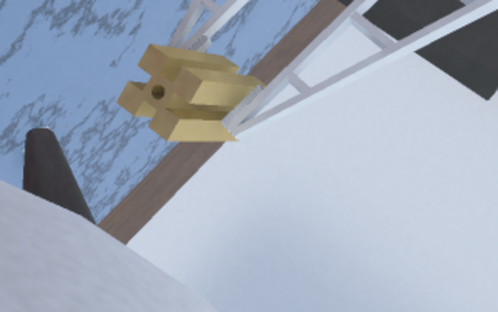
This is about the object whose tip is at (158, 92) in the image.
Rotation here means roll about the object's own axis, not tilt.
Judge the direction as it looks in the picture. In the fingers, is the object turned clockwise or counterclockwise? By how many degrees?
Counterclockwise, 8°
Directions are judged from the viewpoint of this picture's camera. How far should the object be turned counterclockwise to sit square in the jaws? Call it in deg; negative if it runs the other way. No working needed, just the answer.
-8
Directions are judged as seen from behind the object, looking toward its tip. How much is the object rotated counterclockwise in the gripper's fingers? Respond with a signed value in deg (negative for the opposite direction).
-8
